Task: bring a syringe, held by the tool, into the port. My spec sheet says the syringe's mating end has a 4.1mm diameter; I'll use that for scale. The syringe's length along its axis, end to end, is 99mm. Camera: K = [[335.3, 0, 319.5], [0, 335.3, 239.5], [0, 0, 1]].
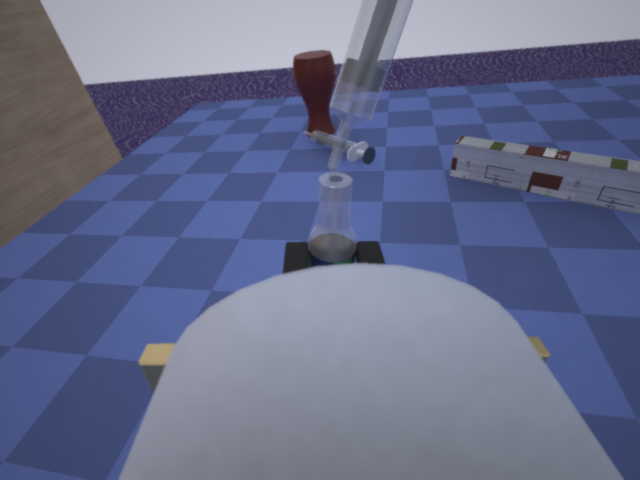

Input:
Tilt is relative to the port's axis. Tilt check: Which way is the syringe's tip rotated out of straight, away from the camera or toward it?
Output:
The tip is rotated 13.4° toward the camera.
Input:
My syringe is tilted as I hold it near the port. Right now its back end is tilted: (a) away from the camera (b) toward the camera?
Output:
a
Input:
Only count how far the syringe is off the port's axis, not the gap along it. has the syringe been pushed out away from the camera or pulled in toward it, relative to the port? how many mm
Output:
pushed out away from the camera, 3.5 mm
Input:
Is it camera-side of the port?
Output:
No.
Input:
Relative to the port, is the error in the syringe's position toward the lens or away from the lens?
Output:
Away from the lens
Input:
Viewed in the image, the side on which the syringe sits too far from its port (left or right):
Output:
Left
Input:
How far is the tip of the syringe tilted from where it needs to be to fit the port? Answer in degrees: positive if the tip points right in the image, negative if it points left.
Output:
-16.0°
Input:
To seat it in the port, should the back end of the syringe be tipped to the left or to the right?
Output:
left
